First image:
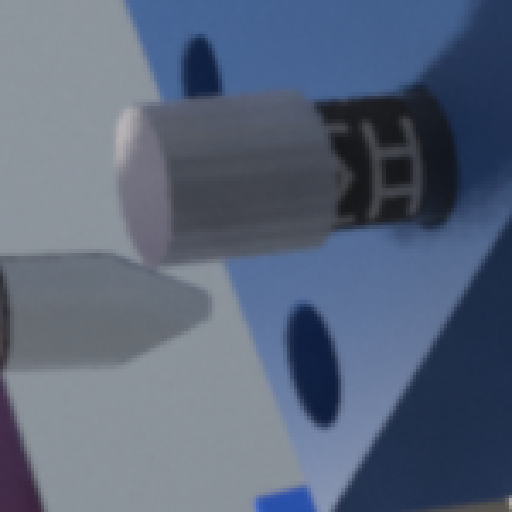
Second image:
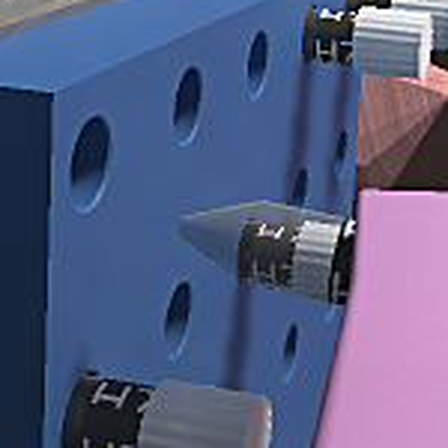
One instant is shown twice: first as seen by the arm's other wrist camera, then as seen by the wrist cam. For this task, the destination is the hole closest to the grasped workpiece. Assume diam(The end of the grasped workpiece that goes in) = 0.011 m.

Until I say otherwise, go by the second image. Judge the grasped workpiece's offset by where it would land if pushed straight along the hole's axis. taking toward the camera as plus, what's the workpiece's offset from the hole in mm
-6.0 mm
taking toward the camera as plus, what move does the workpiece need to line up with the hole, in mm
+6.0 mm
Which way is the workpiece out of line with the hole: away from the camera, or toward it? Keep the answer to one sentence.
It is out of line away from the camera.
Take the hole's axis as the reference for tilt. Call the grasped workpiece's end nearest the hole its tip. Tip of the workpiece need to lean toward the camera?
No
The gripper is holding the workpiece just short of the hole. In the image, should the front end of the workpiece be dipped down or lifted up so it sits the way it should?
down
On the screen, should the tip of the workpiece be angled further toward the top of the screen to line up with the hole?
No
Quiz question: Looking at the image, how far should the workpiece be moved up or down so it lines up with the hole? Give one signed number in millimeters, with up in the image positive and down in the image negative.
+6.4 mm
